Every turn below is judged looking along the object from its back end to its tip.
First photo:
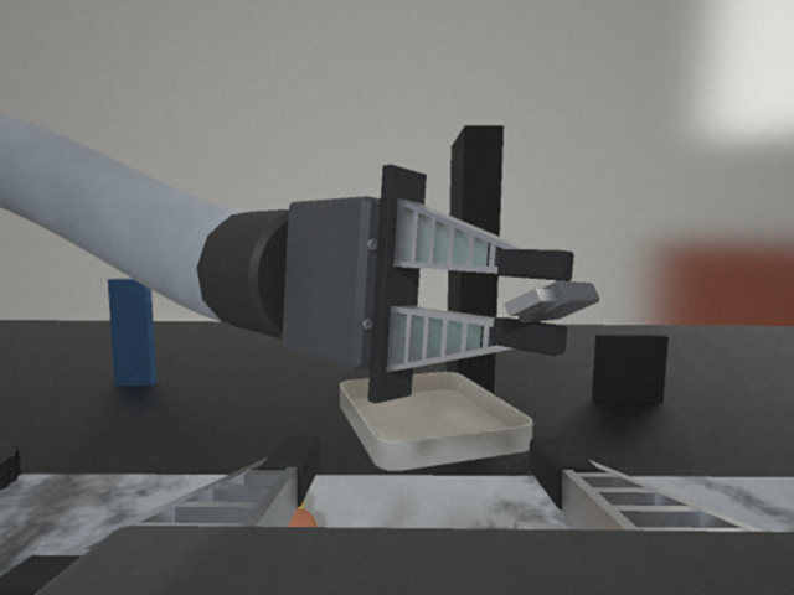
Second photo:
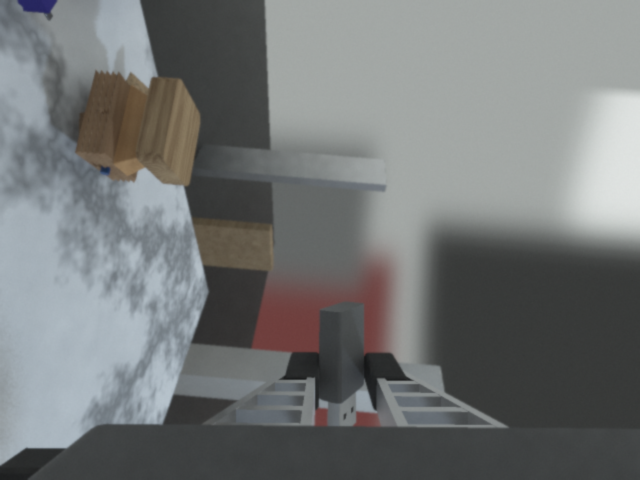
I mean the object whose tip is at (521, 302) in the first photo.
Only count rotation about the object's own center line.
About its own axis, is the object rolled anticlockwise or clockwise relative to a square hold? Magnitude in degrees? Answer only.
clockwise, 30 degrees

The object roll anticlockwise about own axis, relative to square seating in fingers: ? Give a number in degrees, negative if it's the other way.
-30
